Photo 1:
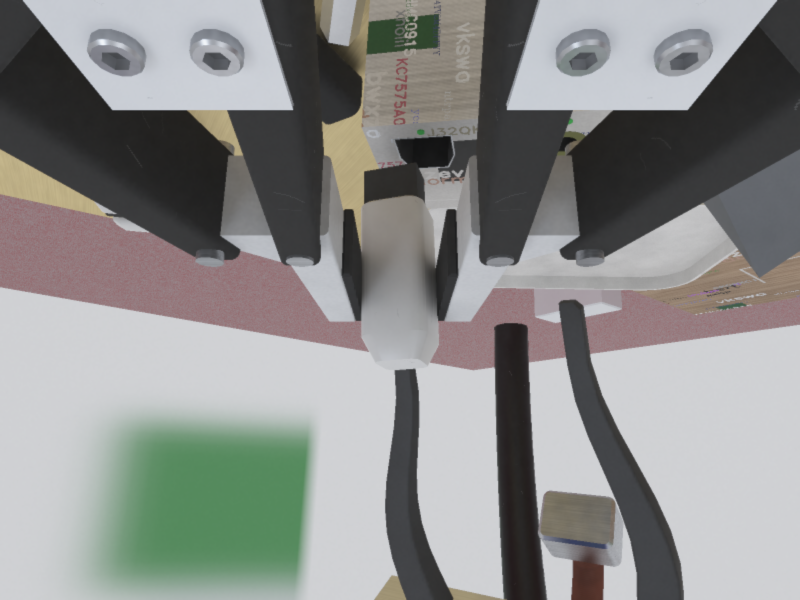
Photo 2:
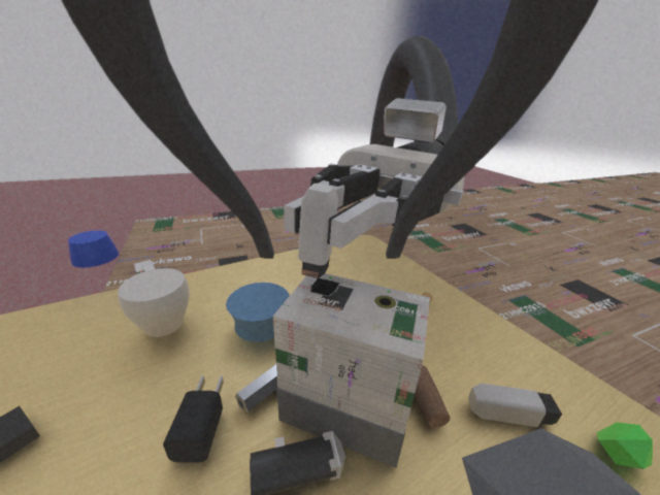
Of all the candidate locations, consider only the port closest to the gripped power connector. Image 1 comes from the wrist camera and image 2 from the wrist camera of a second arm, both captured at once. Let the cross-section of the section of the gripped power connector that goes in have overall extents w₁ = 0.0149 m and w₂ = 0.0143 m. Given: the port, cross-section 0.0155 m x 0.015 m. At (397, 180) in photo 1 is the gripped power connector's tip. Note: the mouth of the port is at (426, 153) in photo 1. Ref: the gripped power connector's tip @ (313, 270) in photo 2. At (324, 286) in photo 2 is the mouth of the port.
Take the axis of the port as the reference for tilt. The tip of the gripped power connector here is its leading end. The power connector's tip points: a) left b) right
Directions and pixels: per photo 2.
a
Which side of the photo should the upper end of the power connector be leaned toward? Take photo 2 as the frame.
The left.
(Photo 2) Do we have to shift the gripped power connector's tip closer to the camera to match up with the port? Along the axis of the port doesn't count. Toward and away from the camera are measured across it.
Yes
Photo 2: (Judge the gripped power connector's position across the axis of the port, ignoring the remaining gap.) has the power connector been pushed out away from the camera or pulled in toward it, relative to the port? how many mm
pushed out away from the camera, 4.2 mm
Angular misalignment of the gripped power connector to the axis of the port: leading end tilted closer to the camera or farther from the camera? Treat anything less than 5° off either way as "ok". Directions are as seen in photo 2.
ok
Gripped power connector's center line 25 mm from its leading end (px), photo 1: (399, 265)
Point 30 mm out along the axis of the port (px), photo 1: (423, 254)
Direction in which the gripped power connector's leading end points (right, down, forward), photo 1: [-0.02, -0.95, 0.30]
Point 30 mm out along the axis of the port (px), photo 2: (325, 242)
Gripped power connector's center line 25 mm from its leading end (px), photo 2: (317, 232)
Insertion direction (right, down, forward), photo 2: [-0.04, 0.89, 0.46]
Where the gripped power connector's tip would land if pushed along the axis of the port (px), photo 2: (313, 282)
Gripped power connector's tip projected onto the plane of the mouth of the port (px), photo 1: (398, 151)
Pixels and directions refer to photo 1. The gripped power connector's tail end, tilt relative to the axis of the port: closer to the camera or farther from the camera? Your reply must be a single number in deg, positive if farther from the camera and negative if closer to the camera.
-1
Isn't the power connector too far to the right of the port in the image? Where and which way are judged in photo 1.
No
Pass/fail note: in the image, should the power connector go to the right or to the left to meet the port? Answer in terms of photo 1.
To the right
